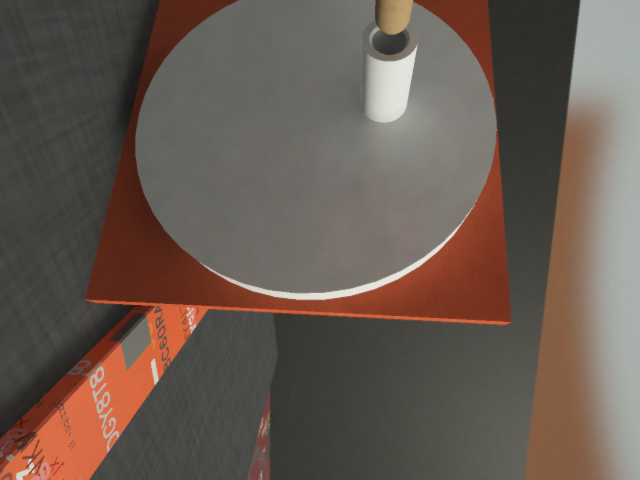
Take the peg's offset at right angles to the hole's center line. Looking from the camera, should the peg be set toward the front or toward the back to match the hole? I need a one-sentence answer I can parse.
It should be set toward the front.
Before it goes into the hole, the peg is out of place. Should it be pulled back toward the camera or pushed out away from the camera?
Pulled back
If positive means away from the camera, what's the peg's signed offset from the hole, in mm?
+0.7 mm
